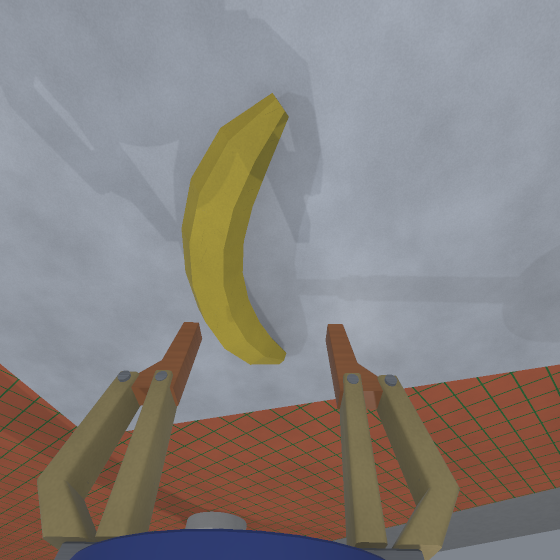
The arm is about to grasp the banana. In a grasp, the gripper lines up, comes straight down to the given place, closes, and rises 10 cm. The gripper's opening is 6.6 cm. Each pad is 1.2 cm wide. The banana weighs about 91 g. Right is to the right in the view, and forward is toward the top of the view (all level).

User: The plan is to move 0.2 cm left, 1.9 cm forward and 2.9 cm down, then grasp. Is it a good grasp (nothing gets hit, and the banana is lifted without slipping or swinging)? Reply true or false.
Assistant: false

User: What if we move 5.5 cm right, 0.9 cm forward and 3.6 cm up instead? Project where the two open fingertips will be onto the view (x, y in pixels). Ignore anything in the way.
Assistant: (312, 380) and (481, 383)

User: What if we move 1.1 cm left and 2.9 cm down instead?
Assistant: (195, 297) and (302, 299)

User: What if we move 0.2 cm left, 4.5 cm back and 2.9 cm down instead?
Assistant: (218, 349) and (312, 351)
